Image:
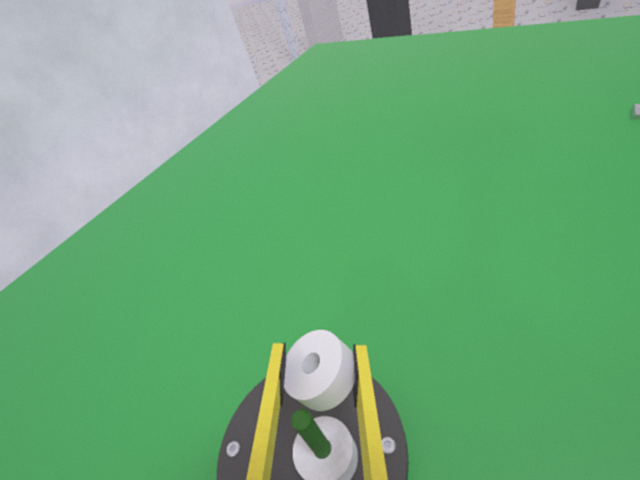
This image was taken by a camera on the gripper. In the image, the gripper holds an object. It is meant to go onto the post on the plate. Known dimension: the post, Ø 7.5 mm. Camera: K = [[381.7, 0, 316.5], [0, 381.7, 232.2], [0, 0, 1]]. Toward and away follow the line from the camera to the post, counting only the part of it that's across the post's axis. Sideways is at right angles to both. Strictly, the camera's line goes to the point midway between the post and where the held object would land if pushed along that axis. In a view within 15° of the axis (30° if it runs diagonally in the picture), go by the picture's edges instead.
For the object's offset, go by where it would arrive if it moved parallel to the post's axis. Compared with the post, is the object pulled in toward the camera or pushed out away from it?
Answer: Pushed out
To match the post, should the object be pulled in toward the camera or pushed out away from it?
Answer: Pulled in
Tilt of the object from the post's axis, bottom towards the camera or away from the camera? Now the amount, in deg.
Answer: towards, 10°
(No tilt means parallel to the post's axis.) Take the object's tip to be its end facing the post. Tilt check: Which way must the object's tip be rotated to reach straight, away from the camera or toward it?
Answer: The tip must be rotated 10° away from the camera.
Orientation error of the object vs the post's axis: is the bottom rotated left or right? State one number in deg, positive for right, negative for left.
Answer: 16
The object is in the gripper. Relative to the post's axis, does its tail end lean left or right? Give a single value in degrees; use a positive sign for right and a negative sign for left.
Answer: -16
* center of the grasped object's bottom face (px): (327, 375)
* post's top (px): (299, 417)
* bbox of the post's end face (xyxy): [293, 410, 306, 424]
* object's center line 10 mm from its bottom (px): (312, 363)
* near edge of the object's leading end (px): (343, 401)
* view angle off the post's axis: 28°
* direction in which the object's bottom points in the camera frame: [0.55, 0.62, 0.56]
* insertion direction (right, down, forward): [0.26, 0.71, 0.65]
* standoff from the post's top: 4 mm
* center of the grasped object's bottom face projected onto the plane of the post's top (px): (329, 380)
